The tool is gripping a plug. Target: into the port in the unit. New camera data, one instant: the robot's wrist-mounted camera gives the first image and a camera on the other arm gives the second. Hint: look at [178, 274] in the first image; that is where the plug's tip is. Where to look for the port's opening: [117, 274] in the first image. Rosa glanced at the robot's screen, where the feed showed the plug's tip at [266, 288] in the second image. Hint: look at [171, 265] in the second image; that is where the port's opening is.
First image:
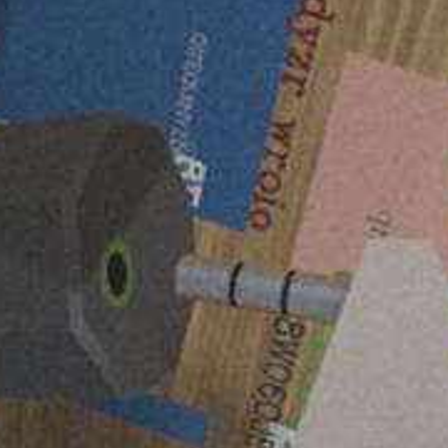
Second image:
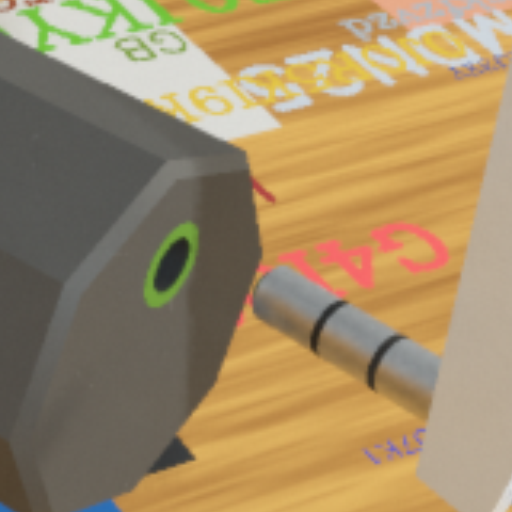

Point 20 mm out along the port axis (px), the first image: [241, 269]
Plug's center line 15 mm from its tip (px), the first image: [277, 291]
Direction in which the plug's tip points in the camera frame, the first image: [-0.97, -0.15, 0.17]
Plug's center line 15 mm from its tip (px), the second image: [375, 355]
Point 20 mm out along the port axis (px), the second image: [328, 347]
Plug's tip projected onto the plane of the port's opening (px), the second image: [178, 242]
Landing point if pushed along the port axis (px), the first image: [108, 277]
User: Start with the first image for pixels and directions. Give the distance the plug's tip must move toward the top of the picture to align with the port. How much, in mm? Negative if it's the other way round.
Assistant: 0.5
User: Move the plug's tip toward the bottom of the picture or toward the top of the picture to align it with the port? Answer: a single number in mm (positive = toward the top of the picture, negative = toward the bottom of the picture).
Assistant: 0.5
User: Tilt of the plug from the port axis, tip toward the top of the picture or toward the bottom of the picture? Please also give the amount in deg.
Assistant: 11° up
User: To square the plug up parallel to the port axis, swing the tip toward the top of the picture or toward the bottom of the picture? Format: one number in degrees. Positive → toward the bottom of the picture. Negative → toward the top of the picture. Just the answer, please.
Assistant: 11
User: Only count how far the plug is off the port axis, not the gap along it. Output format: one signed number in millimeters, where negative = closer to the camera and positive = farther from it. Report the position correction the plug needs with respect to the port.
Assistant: 2.7
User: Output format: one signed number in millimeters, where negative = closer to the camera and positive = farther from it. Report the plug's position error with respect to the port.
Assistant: -2.7
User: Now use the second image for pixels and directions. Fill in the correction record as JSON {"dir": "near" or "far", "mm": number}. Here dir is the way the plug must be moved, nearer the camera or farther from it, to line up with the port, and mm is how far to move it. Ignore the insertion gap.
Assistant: {"dir": "far", "mm": 1.1}
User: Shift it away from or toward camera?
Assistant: Away
